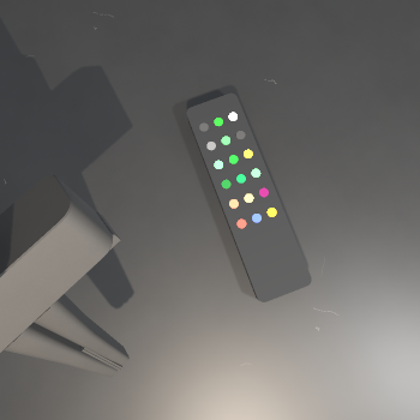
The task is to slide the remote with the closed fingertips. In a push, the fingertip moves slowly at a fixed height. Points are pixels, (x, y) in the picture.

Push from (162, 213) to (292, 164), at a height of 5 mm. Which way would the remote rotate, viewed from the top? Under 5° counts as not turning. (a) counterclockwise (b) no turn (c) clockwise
c
